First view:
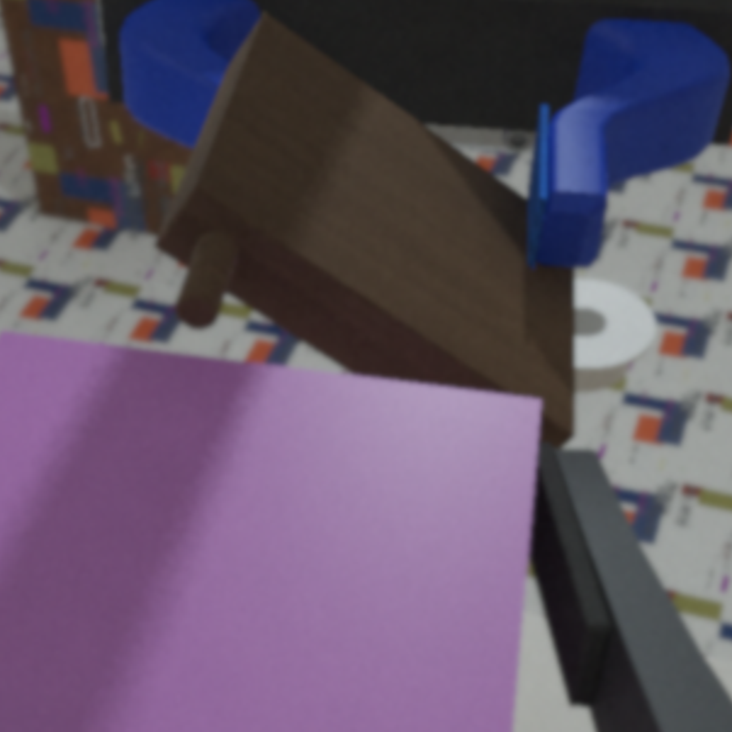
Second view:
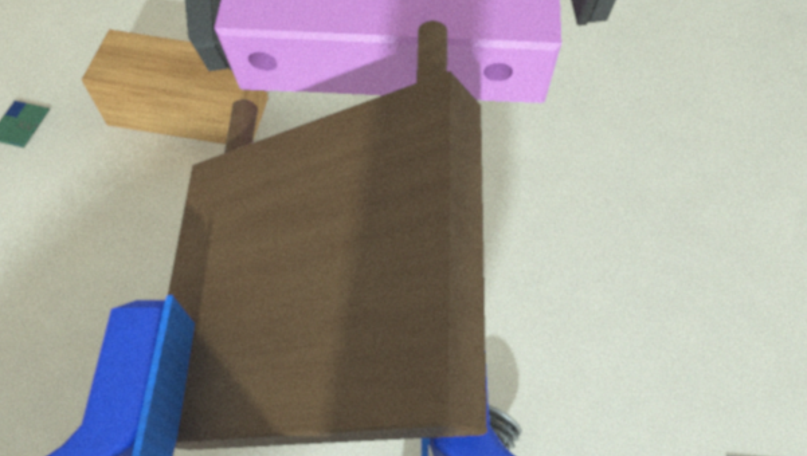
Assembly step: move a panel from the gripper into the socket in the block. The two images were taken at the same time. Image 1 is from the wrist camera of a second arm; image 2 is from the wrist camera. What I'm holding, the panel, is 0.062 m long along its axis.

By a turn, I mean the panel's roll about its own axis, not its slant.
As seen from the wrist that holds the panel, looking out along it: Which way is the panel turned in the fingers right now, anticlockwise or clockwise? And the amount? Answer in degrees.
32 degrees anticlockwise
